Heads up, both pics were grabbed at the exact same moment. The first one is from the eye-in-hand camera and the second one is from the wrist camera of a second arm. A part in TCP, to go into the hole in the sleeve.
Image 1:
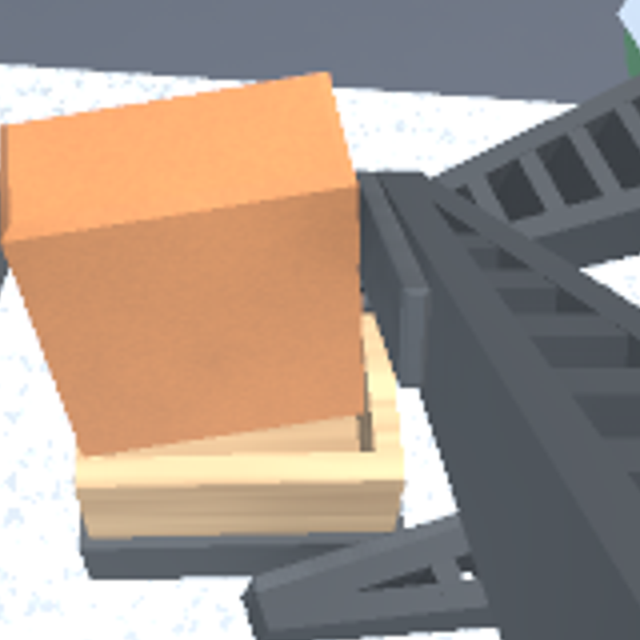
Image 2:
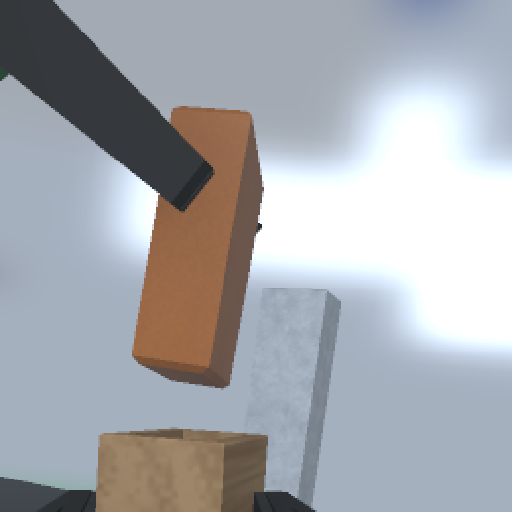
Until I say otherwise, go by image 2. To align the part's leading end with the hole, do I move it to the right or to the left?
Right
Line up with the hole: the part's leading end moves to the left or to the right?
Right
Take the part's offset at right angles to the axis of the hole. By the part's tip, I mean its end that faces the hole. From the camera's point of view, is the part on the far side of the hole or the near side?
The far side
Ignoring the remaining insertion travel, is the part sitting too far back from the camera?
Yes.
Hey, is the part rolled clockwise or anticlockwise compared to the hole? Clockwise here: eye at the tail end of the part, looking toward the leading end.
Anticlockwise
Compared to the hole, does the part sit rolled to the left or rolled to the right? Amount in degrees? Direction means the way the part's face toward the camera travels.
6.3 degrees right
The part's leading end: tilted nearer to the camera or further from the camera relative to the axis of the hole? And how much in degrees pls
2.2 degrees nearer
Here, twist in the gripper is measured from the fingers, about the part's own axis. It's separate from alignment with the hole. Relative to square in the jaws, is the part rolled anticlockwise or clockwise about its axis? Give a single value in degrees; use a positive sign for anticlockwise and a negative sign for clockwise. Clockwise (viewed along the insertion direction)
6.6
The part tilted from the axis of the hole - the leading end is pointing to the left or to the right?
Left
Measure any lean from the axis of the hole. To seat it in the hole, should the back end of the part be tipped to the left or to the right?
left
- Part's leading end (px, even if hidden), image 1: (216, 386)
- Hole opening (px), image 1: (235, 396)
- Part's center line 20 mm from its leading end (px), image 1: (198, 295)
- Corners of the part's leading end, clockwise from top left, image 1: (87, 363), (332, 324), (352, 410), (93, 451)
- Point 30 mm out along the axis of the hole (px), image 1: (231, 287)
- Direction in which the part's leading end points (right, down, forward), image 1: [0.13, 0.66, 0.74]
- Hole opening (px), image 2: (194, 434)
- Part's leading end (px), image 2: (185, 377)
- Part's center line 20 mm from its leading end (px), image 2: (202, 278)
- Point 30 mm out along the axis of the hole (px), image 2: (203, 280)
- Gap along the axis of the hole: 11.1 mm
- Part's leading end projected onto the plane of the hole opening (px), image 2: (182, 432)
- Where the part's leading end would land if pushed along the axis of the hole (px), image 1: (218, 422)
